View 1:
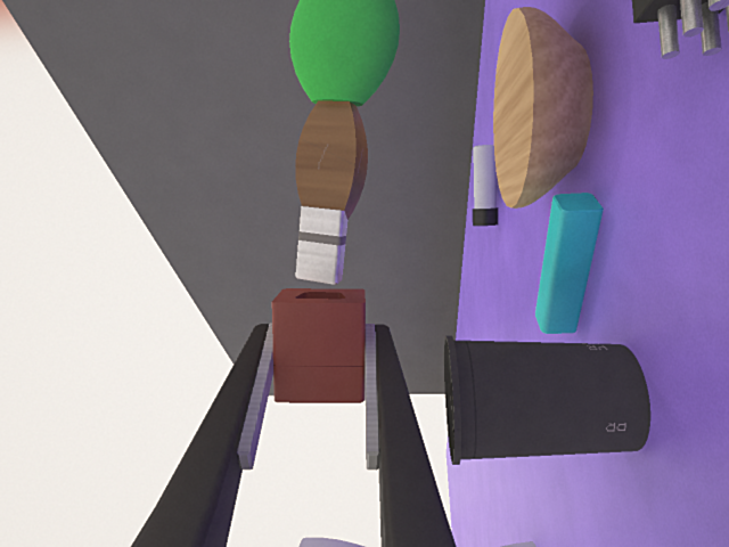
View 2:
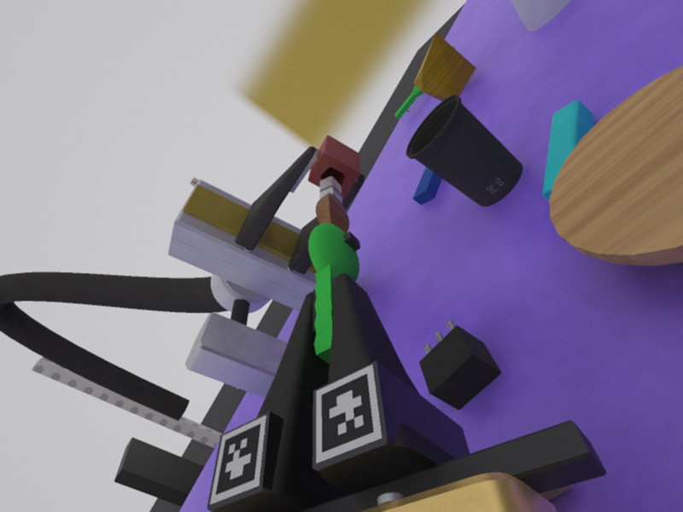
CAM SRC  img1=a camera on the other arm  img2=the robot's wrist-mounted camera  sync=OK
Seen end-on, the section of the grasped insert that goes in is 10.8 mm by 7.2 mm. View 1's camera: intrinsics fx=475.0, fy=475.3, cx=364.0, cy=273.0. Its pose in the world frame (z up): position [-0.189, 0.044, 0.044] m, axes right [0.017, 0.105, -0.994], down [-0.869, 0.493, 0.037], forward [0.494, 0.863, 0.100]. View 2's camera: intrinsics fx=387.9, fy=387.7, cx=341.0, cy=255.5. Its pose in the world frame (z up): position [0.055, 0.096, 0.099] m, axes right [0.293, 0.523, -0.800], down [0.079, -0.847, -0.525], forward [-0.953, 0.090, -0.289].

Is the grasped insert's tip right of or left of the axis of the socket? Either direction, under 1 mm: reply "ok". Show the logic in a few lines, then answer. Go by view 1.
Tip at x=321, y=279, socket at x=321, y=295
Gap along the axis ≈ 4.2 mm
Pushed straight in, it lands at x=321, y=297
Its miss has a component of 0.1 px right
Scale that way ≈ 4.15 px/mm
Offset = 0.1 / 4.15 = 0.0 mm
Answer: ok
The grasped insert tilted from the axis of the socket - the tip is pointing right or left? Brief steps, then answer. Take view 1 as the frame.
Tip at x=321, y=279
50 mm back along its center line: x=341, y=60
If it were straight, that would be at x=319, y=57
The difference has a component of 21.3 px right
At about 4.49 px/mm, that's 21.3 / 4.49 = 4.7 mm
Its rear end leans asin(4.7 / 50) = 5° that way, so its tip points left
Answer: Left
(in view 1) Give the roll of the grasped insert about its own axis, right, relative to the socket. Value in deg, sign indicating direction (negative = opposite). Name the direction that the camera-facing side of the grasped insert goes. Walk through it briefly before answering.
Across its tip, its midline runs from x=302, y=276 to x=340, y=282
Matched to the socket, that would run from x=300, y=277 to x=342, y=281
So it's rolled about 22° left
Answer: -22
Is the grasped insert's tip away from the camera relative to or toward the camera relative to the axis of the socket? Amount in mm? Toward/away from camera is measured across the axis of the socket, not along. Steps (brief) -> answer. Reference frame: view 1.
View 1: tip at x=321, y=279, socket at x=321, y=295
View 2: tip at x=331, y=184, socket at x=333, y=177
Let g be the gap along the axis, d the offset away from view 1's camera, and s the offset to the right in view 1
s ≈ 0.0 mm
In view 1 it looks 3.7 mm out along the axis: 0.98 g + 0.2 d = 3.7
In view 2 it looks 3.9 mm out along the axis: 0.45 g - 0.85 d + 0.28 s = 3.9
Solving: g = 4.3 mm, d = -2.3 mm
Answer: Toward, 2.3 mm
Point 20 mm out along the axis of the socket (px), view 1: x=320, y=212
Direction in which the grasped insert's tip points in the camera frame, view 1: [-0.10, 0.99, 0.13]
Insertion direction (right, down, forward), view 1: [-0.01, 0.99, 0.15]
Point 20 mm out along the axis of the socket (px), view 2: x=331, y=196
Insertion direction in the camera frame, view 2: [0.05, -0.62, 0.79]
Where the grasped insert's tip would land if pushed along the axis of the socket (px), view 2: x=331, y=181
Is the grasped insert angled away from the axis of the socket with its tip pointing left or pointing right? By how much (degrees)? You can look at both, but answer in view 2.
Left, 5°
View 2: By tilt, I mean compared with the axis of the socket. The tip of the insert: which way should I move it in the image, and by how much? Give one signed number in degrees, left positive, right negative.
-5°
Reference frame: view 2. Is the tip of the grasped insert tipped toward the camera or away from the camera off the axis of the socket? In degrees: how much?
Toward, 1°
